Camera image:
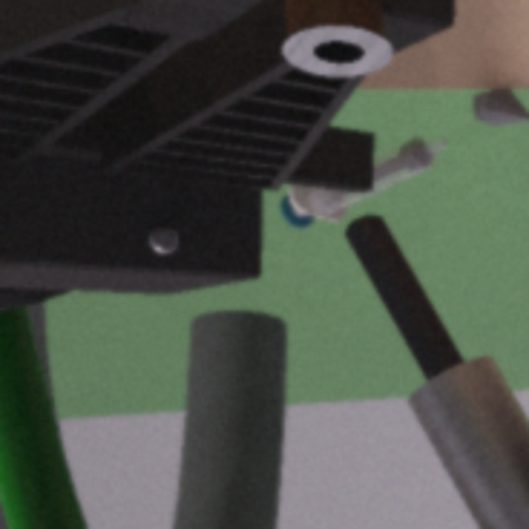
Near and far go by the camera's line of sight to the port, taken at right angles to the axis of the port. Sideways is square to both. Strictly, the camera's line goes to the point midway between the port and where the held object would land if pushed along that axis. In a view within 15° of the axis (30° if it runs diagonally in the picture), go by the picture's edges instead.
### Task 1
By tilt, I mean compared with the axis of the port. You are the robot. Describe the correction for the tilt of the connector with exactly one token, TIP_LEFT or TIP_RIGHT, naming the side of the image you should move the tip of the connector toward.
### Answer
TIP_RIGHT

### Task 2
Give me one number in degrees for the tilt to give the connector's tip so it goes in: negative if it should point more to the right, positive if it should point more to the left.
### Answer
-22°

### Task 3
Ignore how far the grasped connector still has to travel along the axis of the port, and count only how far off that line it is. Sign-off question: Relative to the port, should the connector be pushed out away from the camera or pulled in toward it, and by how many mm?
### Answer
In toward the camera, 2 mm

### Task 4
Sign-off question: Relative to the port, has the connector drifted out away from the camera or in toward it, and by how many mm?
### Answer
Out away from the camera, 2 mm
